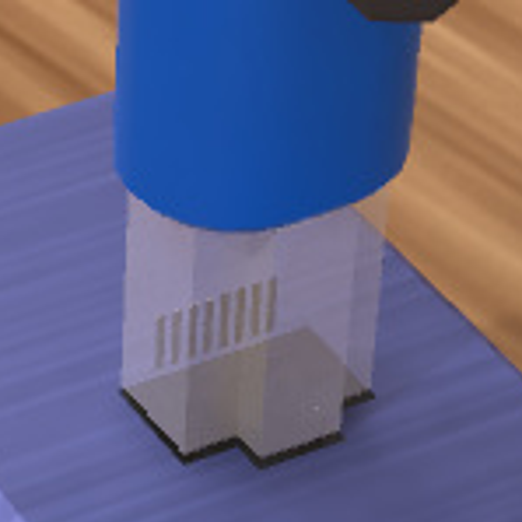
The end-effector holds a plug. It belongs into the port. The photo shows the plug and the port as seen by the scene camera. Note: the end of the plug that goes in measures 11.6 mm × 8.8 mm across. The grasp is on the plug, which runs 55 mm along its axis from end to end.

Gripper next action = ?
It's lined up and straight, so push it straight in.
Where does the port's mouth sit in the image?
(247, 394)
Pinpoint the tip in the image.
(245, 390)
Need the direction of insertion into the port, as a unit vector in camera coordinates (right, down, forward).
[-0.01, 0.71, 0.71]
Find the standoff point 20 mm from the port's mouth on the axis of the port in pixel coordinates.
(268, 80)
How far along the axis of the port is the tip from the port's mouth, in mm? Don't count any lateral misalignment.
0 mm
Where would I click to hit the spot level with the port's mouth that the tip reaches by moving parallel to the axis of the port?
(245, 395)
